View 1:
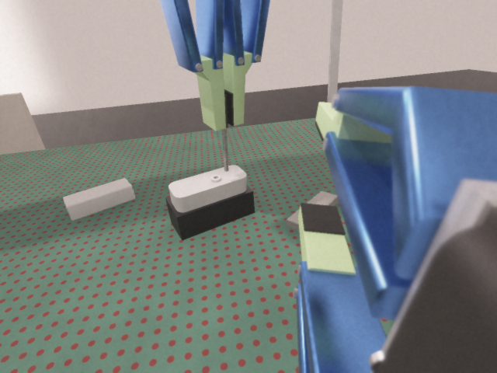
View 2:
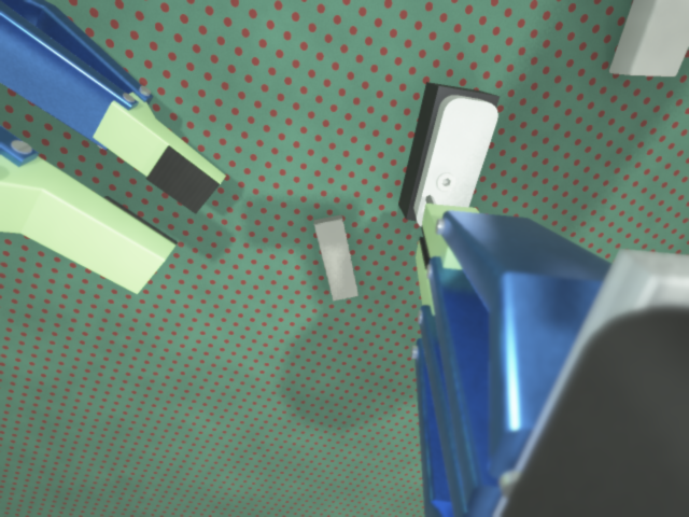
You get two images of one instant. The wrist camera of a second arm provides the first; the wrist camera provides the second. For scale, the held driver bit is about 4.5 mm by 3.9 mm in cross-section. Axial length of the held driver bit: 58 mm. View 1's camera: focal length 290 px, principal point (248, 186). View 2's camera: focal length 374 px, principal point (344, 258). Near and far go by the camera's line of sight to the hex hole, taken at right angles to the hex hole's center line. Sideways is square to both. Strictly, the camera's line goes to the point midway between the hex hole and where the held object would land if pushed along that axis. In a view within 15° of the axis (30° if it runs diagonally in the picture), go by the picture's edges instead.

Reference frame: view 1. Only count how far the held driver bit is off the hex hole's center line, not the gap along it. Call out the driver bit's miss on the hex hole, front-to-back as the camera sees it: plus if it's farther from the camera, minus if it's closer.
-5 mm
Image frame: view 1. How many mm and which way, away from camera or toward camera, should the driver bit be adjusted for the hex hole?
5 mm away from the camera.
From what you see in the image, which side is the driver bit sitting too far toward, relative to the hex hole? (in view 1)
The right
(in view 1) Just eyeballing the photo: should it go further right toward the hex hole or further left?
It should go further left.
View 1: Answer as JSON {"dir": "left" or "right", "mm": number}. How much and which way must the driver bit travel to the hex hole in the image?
{"dir": "left", "mm": 10}
